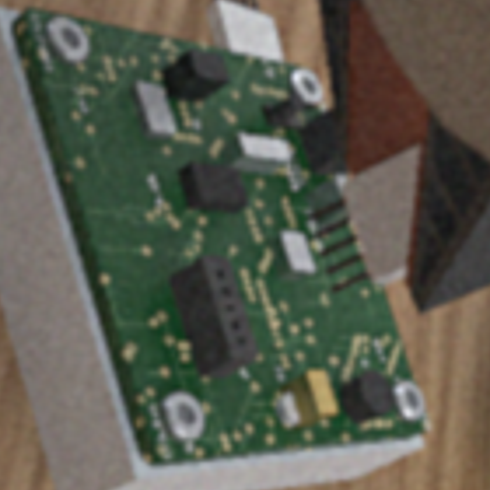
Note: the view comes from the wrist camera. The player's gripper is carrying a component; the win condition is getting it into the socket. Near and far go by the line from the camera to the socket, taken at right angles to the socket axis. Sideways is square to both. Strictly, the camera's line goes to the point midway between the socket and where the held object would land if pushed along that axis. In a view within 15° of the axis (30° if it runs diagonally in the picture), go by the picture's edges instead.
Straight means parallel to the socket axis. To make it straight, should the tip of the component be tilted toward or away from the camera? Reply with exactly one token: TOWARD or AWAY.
AWAY
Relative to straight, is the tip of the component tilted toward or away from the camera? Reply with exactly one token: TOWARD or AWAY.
TOWARD
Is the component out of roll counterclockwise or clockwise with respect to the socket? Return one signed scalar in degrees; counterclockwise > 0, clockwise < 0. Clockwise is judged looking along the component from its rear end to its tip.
0
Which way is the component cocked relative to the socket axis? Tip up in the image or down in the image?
Up
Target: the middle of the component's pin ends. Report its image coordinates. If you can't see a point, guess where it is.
(320, 254)
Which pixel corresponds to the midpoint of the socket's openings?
(230, 307)
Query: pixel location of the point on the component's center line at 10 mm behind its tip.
(384, 224)
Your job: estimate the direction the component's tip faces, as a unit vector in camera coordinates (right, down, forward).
[-0.86, 0.33, 0.39]
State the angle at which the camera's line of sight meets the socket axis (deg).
50°
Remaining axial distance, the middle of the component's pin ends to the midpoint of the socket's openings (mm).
18.6 mm
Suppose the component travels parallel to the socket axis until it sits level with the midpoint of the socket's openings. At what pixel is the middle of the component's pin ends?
(227, 310)
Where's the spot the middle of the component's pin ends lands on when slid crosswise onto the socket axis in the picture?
(323, 251)
